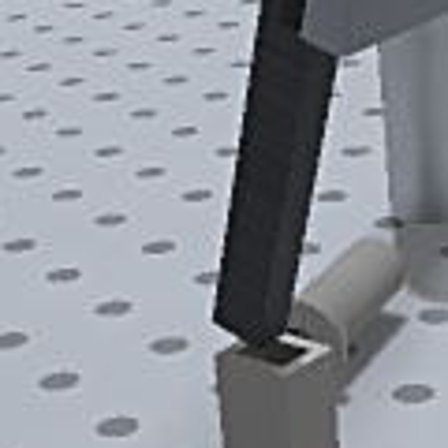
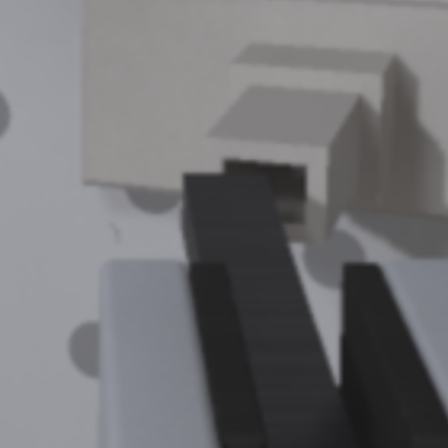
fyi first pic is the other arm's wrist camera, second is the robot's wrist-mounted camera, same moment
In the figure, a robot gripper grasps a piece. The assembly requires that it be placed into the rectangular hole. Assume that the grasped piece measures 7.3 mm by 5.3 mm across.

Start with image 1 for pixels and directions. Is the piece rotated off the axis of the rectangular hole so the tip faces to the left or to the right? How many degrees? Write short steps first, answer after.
Tip at (248, 330)
30 mm back along its center line: (286, 109)
If it were straight, that would be at (226, 85)
The difference has a component of 57.0 px to the right
At about 9.16 px/mm, that's 57.0 / 9.16 = 6.2 mm
Its back end leans asin(6.2 / 30) = 12° that way, so its tip points to the left
Answer: Left, 12°
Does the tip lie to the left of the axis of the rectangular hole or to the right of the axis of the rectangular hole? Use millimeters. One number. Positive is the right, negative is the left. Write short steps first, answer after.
Tip at (248, 330), rectangular hole at (273, 351)
Gap along the axis ≈ 2.1 mm
Pushed straight in, it lands at (249, 346)
Its miss has a component of 23.0 px to the left
Scale that way ≈ 8.35 px/mm
Offset = 23.0 / 8.35 = 2.8 mm
Answer: -2.8
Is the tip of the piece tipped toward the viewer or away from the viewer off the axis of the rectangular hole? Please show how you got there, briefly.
If it were straight, the piece would be seen about 66° from end-on
It's seen about 53° from end-on
Its back end leans 66 - 53 = 13° toward the viewer, so its tip points away from the viewer
Answer: Away
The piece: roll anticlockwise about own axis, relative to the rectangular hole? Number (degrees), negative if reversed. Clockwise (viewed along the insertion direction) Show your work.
Across its tip, its midline runs from (228, 318) to (268, 343)
Matched to the rectangular hole, that would run from (228, 318) to (268, 343)
So it's rolled about 0°
Answer: 0
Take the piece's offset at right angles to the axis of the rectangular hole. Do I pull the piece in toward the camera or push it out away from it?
Pull it in toward the camera, 1.9 mm.
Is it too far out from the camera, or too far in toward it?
Too far out from the camera, 1.9 mm.
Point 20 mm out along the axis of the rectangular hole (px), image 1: (260, 192)
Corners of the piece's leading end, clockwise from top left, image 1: (217, 325), (240, 311), (279, 336), (256, 350)
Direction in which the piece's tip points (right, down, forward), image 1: [-0.14, 0.76, 0.63]
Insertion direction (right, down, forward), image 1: [0.08, 0.88, 0.46]
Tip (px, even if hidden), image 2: (222, 199)
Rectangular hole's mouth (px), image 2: (264, 191)
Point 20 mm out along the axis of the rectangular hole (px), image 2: (214, 265)
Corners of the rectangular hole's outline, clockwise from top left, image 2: (223, 157), (307, 165), (305, 225), (222, 216)
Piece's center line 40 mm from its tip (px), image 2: (273, 396)
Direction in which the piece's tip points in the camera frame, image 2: [0.00, -0.19, 0.98]
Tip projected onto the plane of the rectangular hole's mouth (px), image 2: (227, 192)
